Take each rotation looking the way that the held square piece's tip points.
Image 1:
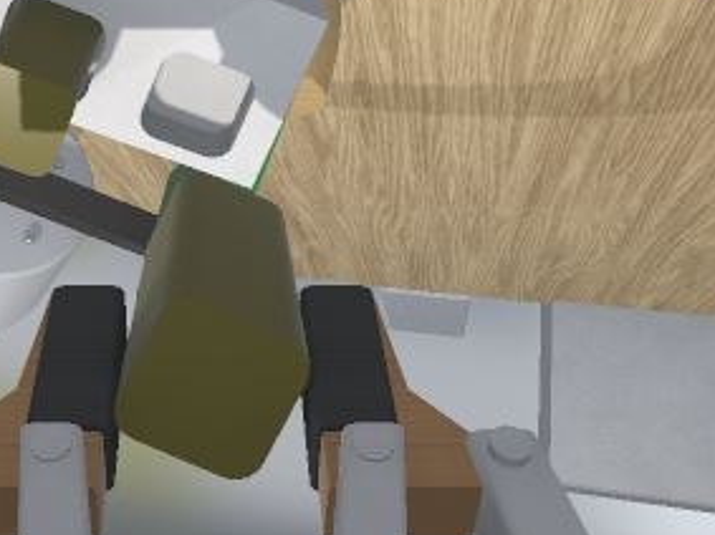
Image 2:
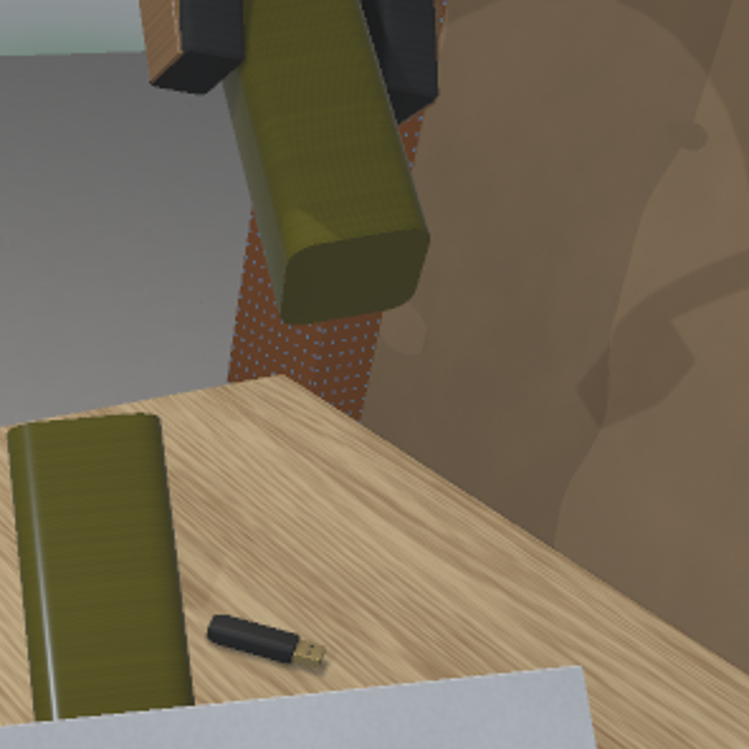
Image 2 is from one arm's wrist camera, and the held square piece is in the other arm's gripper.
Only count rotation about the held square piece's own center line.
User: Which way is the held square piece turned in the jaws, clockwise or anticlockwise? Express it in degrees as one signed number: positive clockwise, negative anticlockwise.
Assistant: +25
